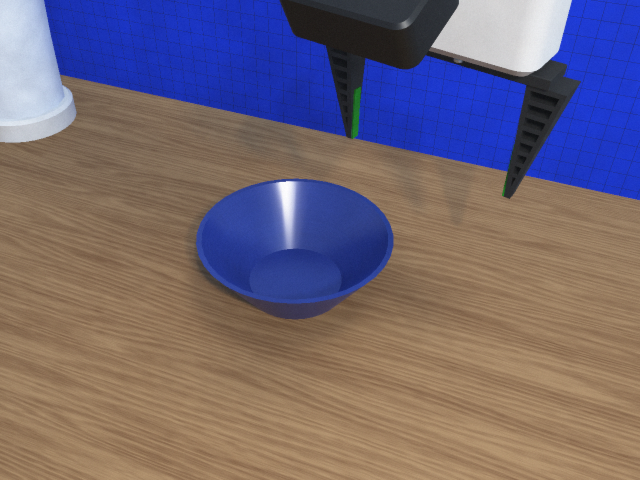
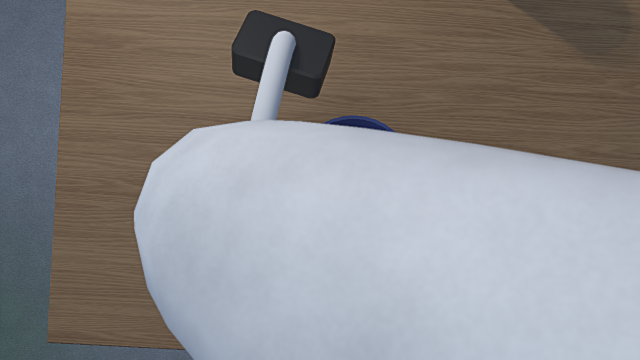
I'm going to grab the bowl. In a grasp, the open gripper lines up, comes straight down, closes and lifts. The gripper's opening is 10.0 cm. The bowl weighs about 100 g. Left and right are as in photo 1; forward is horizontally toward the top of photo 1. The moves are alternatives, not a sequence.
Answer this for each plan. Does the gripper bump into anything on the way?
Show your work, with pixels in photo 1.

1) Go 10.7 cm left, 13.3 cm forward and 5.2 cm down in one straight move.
Path of the gripper's tip: (425, 163) to (263, 124)
Height above the table: 10.5 cm to 5.4 cm
Nothing is in the way.
Answer: No

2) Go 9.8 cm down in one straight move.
Path of the gripper's tip: (425, 163) to (408, 284)
Height above the table: 10.5 cm to 0.7 cm
After 8.2 cm, a finger hits the bowl at (351, 235).
Answer: Yes

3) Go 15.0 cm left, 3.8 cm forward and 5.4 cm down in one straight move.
Path of the gripper's tip: (425, 163) to (191, 195)
Height above the table: 10.5 cm to 5.2 cm
Nothing is in the way.
Answer: No
